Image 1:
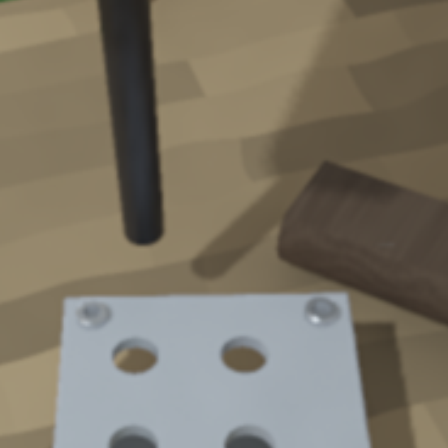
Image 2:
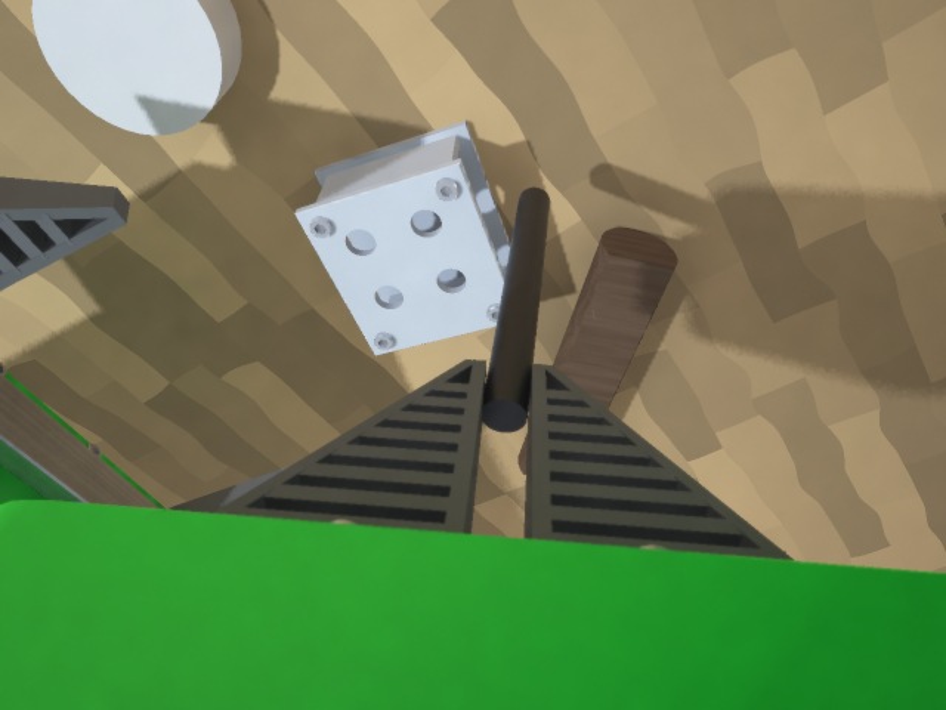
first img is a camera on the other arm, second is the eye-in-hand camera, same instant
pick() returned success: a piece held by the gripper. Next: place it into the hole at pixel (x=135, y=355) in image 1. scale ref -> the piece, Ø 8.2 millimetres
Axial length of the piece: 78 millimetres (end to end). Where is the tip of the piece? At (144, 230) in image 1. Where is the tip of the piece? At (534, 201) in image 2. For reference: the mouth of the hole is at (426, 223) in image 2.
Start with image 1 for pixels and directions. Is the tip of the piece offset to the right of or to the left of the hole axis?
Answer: Right
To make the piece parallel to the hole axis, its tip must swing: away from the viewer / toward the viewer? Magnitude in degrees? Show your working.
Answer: If it were straight, the piece would be seen about 45° from end-on
It's seen about 40° from end-on
Its rear end leans 45 - 40 = 5° toward the viewer, so its tip points away from the viewer
Final answer: 5° toward
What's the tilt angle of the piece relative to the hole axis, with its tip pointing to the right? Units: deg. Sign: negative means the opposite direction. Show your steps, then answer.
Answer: Tip at (144, 230)
50 mm back along its center line: (125, 24)
If it were straight, that would be at (135, 7)
The difference has a component of 10.3 px to the left
At about 6.31 px/mm, that's 10.3 / 6.31 = 1.6 mm
Its rear end leans asin(1.6 / 50) = 2° that way, so its tip points to the right
Final answer: 2
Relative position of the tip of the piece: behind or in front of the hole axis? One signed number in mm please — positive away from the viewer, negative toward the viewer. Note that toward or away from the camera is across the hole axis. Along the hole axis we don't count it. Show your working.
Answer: Image 1: tip at (144, 230), hole at (135, 355)
Image 2: tip at (534, 201), hole at (426, 223)
Let g be the gap along the axis, d the offset away from image 1's camera, and s the offset to the right in image 1
s ≈ 2.8 mm
In image 1 it looks 24.7 mm out along the axis: 0.62 g + 0.78 d - 0.01 s = 24.7
In image 2 it looks -11.2 mm out along the axis: 0.51 g - 0.48 d + 0.71 s = -11.2
Solving: g = 2.3 mm, d = 29.9 mm
Final answer: 29.9
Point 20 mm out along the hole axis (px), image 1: (130, 281)
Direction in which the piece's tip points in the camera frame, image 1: [0.12, 0.55, 0.83]
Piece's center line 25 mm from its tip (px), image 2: (526, 253)
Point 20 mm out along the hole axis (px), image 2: (418, 264)
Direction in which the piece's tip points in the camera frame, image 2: [0.13, -0.65, 0.75]
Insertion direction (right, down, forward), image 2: [0.05, -0.65, 0.76]
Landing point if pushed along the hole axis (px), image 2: (534, 197)
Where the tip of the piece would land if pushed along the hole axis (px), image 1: (144, 237)
